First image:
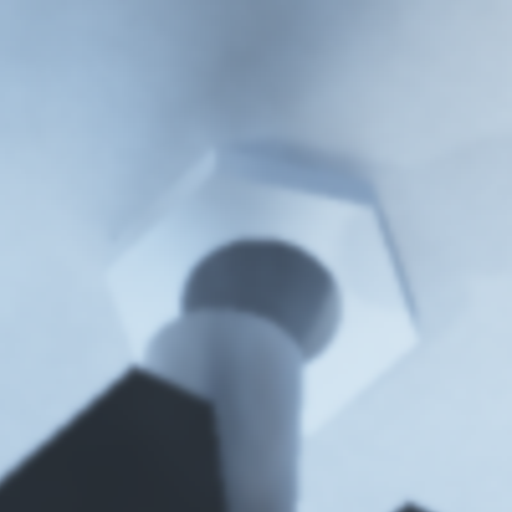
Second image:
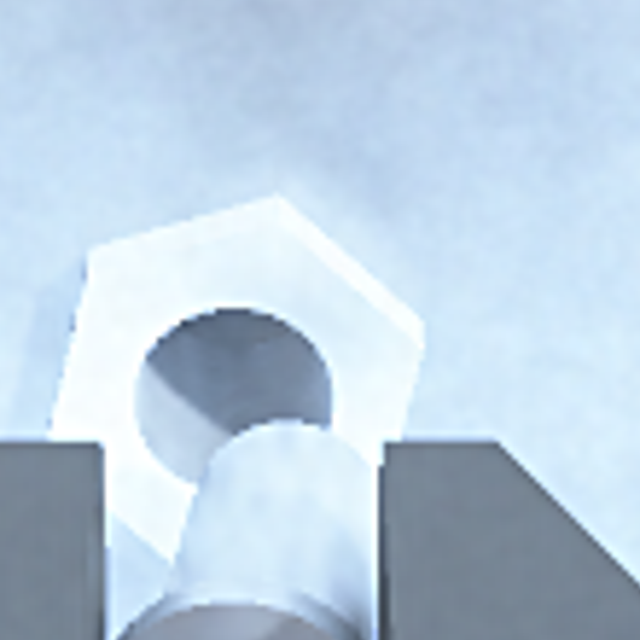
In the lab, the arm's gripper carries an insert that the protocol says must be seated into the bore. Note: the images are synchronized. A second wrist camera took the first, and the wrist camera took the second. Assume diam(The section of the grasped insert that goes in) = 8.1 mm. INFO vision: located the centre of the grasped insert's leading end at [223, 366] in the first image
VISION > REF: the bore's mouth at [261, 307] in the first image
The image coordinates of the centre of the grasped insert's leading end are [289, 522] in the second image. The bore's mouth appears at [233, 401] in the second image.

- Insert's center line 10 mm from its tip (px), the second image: [267, 624]
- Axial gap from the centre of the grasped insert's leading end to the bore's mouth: 7.5 mm
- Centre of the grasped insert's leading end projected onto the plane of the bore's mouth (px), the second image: [289, 423]
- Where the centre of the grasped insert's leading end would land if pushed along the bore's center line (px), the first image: [230, 272]

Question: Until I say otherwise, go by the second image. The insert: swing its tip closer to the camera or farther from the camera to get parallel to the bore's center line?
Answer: Closer

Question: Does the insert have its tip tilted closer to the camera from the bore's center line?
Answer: No

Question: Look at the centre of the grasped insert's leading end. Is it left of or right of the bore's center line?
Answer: Right

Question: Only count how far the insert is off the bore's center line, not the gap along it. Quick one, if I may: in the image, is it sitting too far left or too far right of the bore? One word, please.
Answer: right

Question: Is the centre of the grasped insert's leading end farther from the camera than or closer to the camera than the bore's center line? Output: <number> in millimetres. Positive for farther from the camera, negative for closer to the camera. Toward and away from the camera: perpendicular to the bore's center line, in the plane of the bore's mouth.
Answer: 1.0

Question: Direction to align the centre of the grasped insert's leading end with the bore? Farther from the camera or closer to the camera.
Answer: Closer

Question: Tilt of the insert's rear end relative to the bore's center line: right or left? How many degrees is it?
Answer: Left, 4.9 degrees

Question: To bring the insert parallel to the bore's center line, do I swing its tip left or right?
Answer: Left
